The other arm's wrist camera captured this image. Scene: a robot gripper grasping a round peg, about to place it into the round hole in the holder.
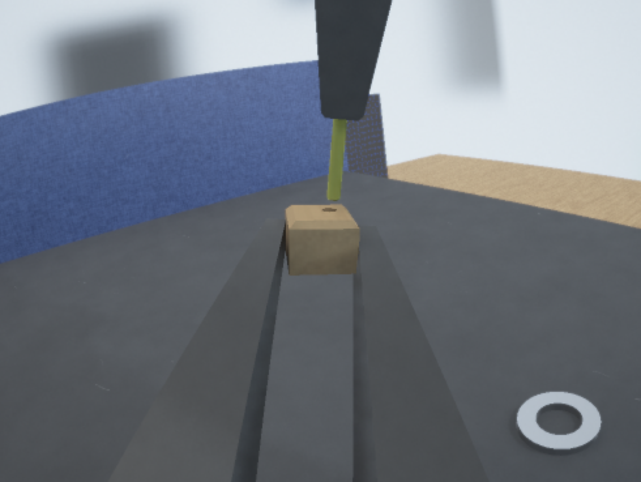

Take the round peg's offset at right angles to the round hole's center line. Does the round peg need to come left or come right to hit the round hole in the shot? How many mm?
Left, 1.2 mm

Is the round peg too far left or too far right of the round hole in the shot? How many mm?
Right, 1.2 mm

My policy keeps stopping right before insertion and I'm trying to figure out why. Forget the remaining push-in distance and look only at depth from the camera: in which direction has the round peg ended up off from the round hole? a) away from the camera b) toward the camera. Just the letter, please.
a

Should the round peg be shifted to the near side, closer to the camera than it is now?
Yes

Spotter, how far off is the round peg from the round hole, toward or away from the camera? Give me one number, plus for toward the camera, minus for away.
-4.0 mm

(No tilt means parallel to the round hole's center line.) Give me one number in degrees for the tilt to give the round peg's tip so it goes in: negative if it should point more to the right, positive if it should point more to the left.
-2.8°

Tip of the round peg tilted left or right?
Left

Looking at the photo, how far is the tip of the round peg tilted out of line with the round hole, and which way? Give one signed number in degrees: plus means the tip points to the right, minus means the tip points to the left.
-2.8°
